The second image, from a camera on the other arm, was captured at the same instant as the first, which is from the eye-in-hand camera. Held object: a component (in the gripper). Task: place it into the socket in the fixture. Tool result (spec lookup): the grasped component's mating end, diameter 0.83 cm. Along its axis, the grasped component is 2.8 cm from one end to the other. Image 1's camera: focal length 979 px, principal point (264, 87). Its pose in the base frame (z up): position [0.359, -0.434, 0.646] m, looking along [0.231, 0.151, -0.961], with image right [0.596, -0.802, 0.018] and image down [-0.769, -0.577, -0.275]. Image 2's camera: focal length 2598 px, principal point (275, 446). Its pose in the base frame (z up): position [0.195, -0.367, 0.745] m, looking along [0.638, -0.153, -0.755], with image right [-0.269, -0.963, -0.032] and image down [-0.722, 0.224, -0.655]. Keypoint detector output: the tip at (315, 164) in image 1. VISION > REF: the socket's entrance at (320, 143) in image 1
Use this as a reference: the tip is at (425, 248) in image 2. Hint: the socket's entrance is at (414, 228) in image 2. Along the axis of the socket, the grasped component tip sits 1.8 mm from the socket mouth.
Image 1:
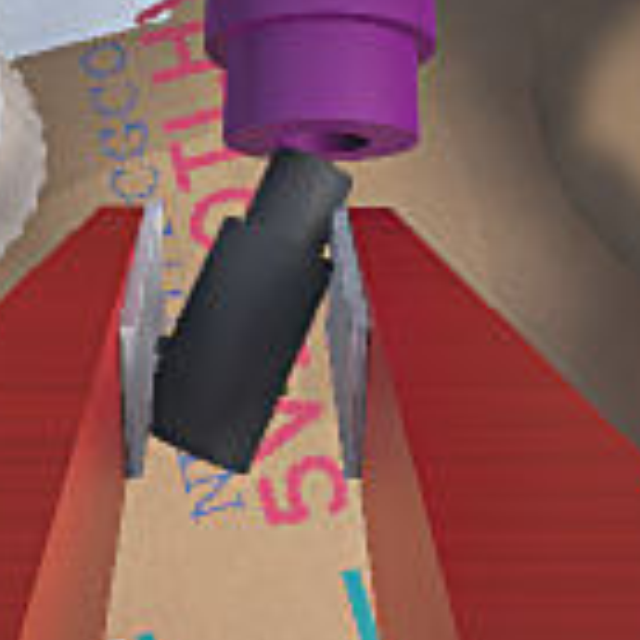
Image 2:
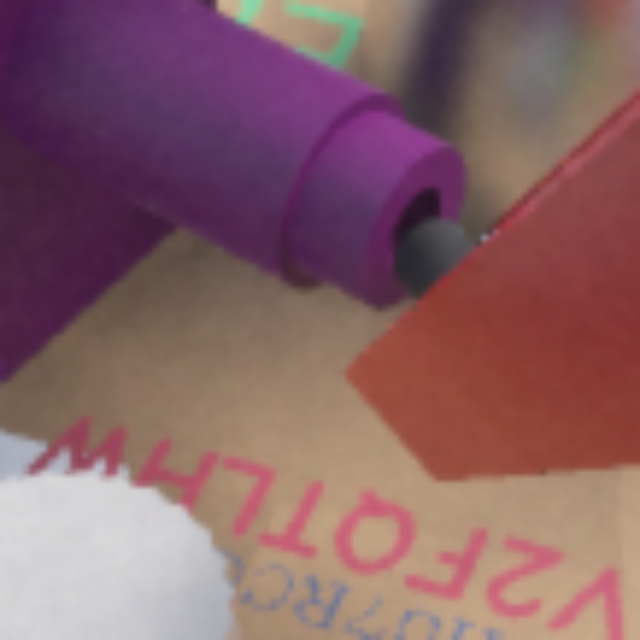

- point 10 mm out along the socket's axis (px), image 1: (322, 247)
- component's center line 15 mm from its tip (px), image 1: (251, 307)
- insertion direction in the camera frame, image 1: [0.00, -0.96, 0.28]
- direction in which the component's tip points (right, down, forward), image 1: [0.41, -0.88, 0.24]
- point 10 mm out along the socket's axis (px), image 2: (493, 269)
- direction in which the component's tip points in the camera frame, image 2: [-0.47, -0.67, 0.57]
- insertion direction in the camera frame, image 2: [-0.79, -0.45, 0.42]
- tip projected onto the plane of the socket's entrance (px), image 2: (411, 241)
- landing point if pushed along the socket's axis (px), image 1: (314, 146)
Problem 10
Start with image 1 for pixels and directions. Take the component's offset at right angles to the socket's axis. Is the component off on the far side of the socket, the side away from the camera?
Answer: Yes
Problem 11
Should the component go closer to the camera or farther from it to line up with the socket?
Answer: Closer
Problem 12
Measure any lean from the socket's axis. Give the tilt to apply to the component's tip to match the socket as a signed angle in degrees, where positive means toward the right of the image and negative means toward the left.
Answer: -24°
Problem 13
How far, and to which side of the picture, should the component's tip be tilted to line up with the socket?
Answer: 24° to the left
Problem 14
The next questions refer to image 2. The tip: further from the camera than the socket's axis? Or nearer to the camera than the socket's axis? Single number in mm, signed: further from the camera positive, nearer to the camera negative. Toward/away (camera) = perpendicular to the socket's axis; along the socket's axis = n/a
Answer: 0.8
